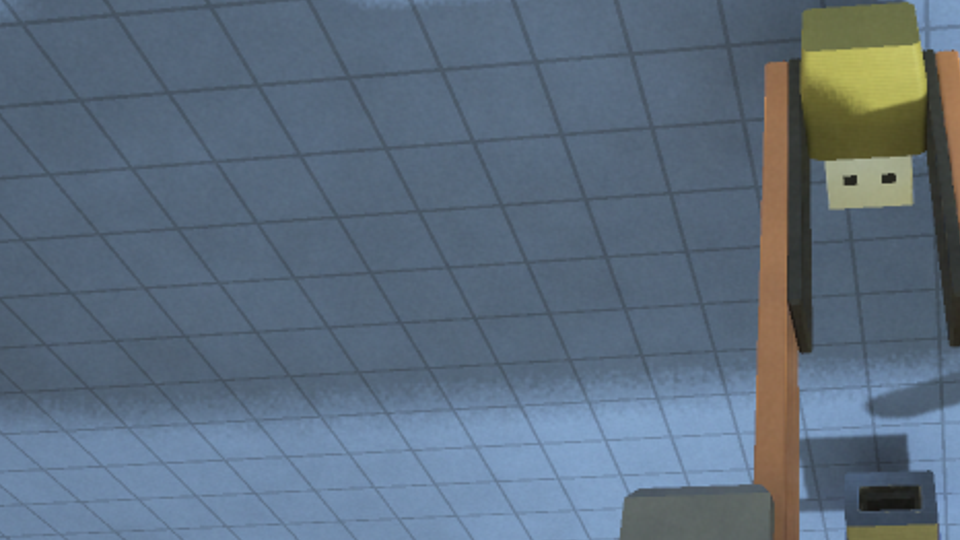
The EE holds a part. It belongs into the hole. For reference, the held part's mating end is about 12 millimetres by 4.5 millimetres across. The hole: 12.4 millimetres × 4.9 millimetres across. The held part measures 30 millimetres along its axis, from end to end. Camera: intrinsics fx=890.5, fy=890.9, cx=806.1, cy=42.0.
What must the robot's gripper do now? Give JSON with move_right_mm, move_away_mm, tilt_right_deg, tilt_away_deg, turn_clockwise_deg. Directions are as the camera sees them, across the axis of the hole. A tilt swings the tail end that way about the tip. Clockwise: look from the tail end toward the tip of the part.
{"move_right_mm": 0.0, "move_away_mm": 0.1, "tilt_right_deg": 0, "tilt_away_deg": 0, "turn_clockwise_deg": 0}

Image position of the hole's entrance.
[890, 498]

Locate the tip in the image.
[870, 196]

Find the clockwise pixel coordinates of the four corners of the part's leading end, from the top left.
[828, 187], [911, 183], [914, 206], [828, 210]

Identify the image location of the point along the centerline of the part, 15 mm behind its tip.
[865, 117]

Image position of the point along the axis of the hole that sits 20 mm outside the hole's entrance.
[886, 443]

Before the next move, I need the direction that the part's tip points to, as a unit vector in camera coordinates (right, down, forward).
[0.09, 0.81, 0.58]

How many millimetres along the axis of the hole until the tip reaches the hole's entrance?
84.7 mm

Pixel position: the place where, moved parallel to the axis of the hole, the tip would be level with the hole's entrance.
[890, 498]

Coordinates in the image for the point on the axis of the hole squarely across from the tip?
[870, 196]

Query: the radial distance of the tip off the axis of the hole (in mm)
0.1
